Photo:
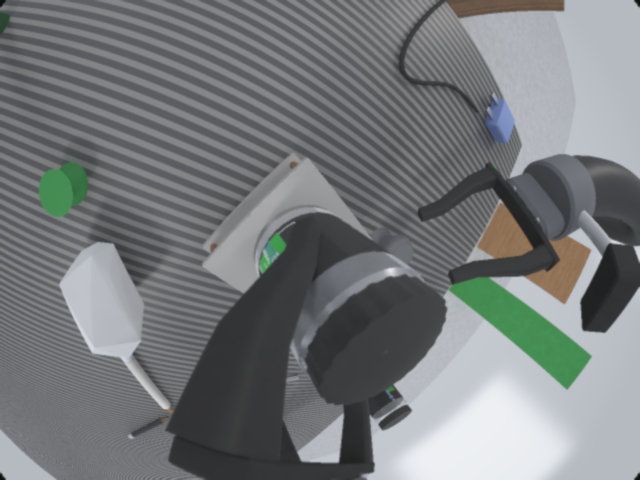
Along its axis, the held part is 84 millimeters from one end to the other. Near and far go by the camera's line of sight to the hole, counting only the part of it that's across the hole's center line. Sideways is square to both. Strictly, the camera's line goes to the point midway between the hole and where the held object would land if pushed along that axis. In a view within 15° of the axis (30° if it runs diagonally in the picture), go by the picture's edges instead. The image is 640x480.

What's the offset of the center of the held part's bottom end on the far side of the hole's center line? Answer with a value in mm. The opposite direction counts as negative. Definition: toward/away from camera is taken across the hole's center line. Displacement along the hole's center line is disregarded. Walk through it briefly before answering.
Leading end at (303, 254), hole at (301, 251)
Gap along the axis ≈ 7.0 mm
Pushed straight in, it lands at (299, 249)
Its miss has a component of 2.7 px nearer to the camera
Scale that way ≈ 1.31 px/mm
Offset = 2.7 / 1.31 = 2.1 mm
Answer: -2.1
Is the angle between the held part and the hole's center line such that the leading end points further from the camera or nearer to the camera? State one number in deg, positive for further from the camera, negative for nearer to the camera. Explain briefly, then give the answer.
If it were straight, the held part would be seen about 36° from end-on
It's seen about 35° from end-on
Its tail end leans 36 - 35 = 1° nearer to the camera, so its leading end points further from the camera
Answer: +1
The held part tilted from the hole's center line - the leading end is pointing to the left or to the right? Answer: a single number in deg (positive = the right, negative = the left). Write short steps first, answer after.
Leading end at (303, 254)
50 mm back along its center line: (345, 304)
If it were straight, that would be at (344, 307)
The difference has a component of 2.7 px to the right
At about 2.25 px/mm, that's 2.7 / 2.25 = 1.2 mm
Its tail end leans asin(1.2 / 50) = 1° that way, so its leading end points to the left
Answer: -1
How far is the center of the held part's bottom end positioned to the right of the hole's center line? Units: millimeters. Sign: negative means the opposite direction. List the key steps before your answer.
Leading end at (303, 254), hole at (301, 251)
Gap along the axis ≈ 7.0 mm
Pushed straight in, it lands at (299, 249)
Its miss has a component of 0.1 px to the left
Scale that way ≈ 1.6 px/mm
Offset = 0.1 / 1.6 = 0.1 mm
Answer: -0.1
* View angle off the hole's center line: 35°
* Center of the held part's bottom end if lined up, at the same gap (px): (305, 256)
